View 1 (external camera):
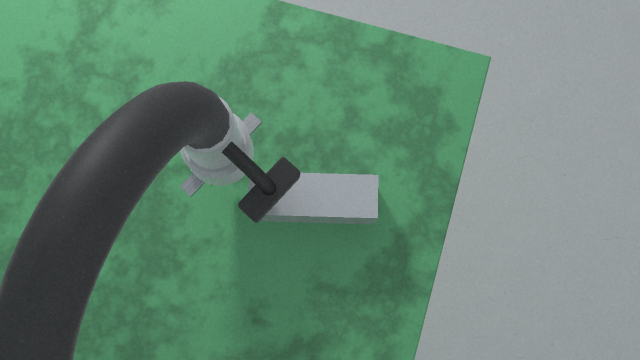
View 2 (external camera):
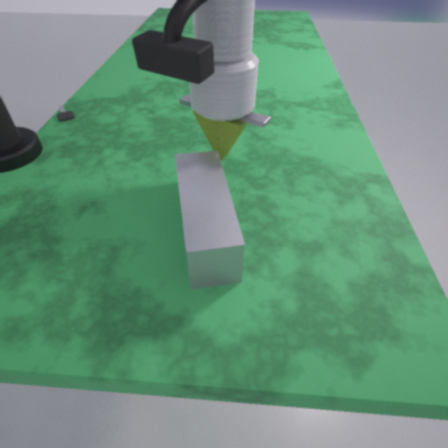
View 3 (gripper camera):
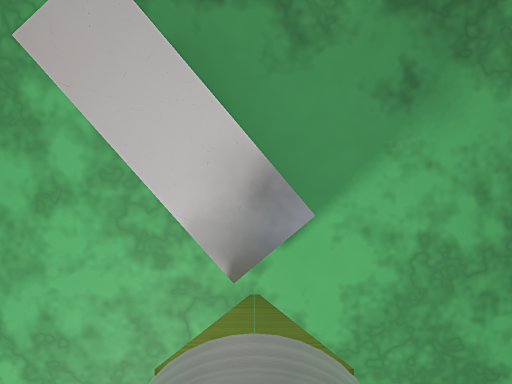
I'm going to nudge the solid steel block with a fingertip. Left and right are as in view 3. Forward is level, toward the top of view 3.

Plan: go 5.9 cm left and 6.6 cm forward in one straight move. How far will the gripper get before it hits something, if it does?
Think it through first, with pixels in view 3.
Path of the gripper's tip: (254, 305) to (149, 192)
Height above the table: 2.7 cm to 2.7 cm
After 2.2 cm, a finger hits the solid steel block at (233, 283).
Answer: About 2.2 cm
